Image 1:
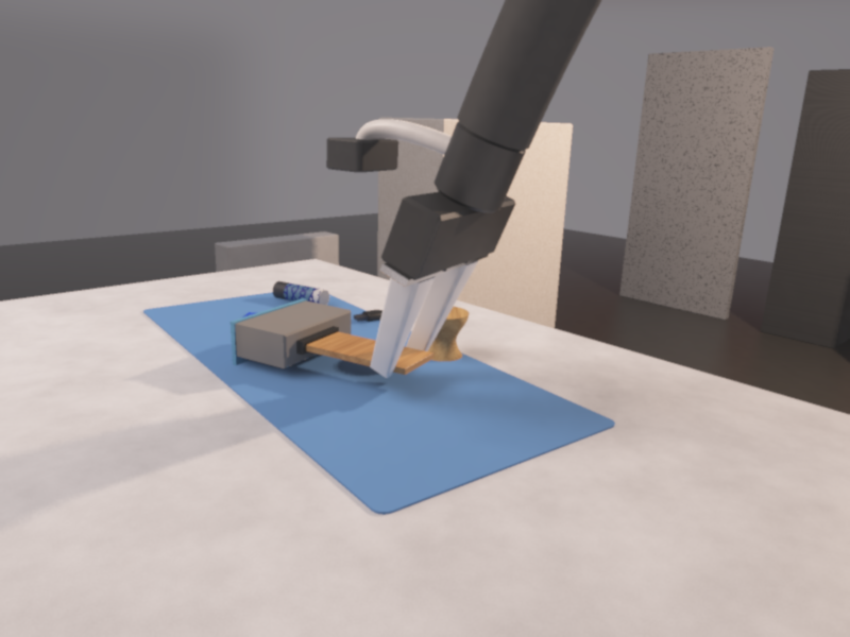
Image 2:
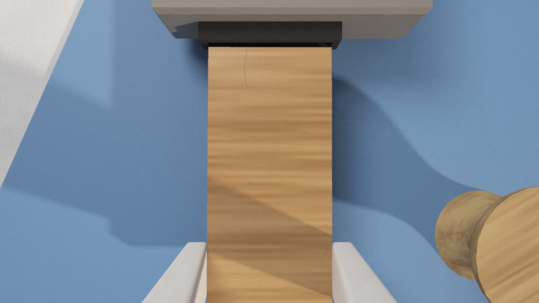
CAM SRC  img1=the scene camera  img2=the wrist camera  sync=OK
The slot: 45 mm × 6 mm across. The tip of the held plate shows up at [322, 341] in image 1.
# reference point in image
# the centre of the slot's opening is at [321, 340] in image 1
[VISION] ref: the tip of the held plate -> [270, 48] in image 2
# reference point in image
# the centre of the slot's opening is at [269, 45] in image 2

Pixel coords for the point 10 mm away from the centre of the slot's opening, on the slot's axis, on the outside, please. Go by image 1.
[330, 342]
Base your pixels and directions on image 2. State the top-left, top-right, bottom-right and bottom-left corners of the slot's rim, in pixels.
[207, 42], [332, 42], [330, 47], [209, 47]
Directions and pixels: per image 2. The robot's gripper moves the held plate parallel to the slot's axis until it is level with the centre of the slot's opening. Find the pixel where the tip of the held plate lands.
[270, 45]
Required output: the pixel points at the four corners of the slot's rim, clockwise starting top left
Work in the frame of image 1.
[304, 344], [337, 331], [337, 337], [304, 351]
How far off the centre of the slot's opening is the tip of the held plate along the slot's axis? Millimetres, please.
1 mm
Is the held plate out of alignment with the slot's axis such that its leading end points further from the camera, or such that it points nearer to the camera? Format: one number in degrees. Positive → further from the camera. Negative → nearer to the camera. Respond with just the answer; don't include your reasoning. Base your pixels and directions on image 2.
0
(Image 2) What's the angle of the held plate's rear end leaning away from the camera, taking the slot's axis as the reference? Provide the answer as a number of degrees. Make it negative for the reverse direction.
0
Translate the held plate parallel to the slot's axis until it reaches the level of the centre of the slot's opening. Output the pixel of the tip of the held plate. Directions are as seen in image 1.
[321, 340]
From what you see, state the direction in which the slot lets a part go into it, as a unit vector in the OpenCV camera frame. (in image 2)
[0.00, -1.00, 0.03]
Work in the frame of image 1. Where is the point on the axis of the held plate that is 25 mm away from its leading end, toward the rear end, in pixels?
[346, 346]
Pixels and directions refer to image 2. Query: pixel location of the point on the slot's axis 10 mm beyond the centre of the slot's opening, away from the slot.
[269, 72]
